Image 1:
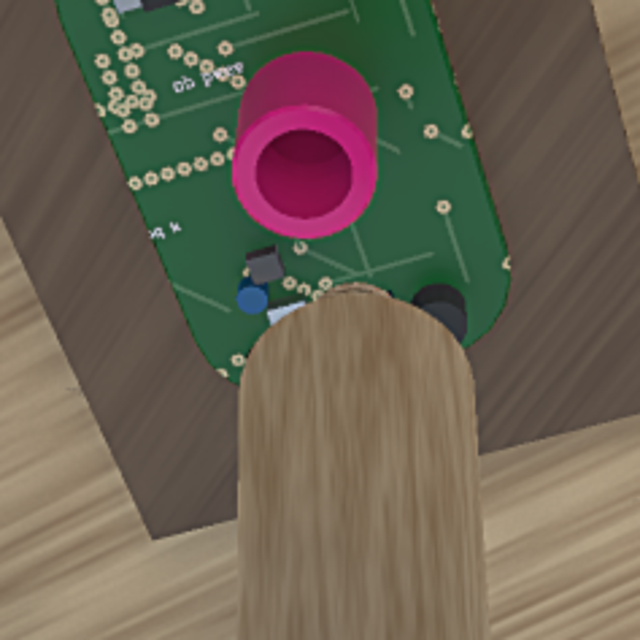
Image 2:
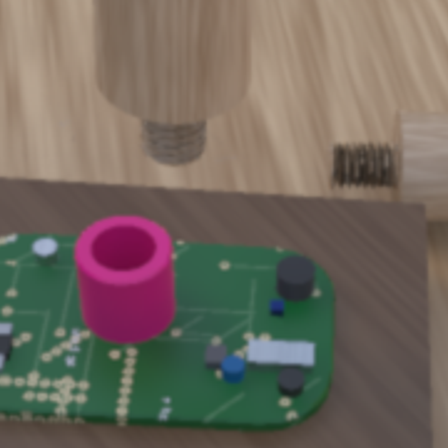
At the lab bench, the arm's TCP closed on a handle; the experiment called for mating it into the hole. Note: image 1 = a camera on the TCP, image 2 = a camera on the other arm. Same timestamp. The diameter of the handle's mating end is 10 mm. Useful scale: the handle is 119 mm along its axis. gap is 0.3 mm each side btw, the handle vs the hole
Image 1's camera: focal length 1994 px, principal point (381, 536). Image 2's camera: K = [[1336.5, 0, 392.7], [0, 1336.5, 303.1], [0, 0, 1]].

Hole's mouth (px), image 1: (304, 174)
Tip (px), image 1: (355, 322)
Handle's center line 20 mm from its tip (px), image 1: (357, 432)
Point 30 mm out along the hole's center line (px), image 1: (294, 312)
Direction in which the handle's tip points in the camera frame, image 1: [-0.02, -0.60, 0.80]
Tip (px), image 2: (174, 146)
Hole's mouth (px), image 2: (123, 247)
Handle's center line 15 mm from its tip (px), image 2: (173, 67)
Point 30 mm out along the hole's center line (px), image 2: (111, 103)
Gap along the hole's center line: 20 mm
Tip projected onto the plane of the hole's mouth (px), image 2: (177, 236)
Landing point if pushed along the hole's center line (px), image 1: (356, 233)
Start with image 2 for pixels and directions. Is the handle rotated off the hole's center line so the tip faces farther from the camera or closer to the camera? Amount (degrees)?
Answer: 1 degree closer
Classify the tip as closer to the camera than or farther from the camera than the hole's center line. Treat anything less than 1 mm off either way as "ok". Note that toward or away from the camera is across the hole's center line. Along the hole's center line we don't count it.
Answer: Farther
